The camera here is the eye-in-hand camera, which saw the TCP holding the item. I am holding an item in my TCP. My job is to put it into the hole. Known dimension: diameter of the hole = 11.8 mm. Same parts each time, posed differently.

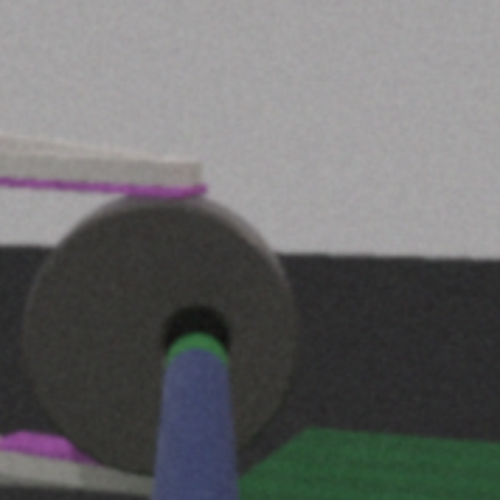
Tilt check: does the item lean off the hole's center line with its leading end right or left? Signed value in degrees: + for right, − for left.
0
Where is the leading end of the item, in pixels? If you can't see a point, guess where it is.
(197, 364)

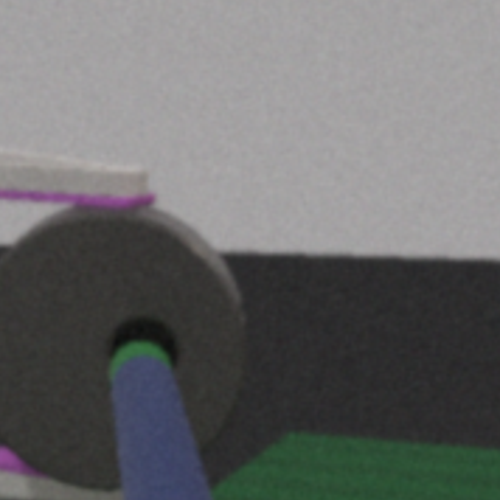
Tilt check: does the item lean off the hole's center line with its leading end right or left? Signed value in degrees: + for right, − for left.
-4
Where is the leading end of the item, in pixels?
(140, 371)

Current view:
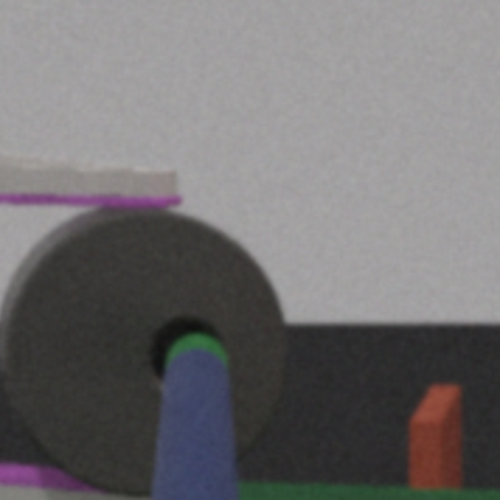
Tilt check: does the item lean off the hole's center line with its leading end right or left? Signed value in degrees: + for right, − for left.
+10
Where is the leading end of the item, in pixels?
(197, 364)

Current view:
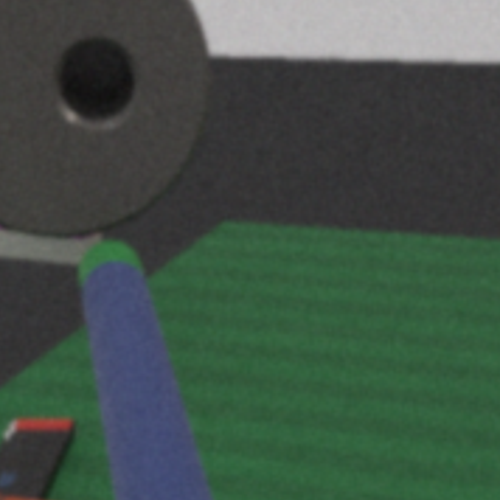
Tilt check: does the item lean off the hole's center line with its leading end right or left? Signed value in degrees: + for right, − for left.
-3
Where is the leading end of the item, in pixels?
(109, 270)

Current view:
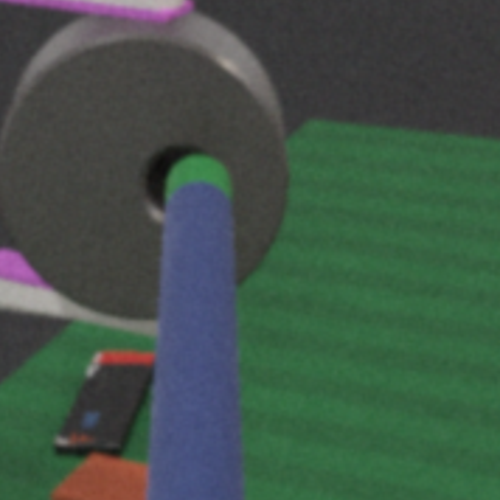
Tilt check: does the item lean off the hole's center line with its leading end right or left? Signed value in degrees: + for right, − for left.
0
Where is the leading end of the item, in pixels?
(198, 185)
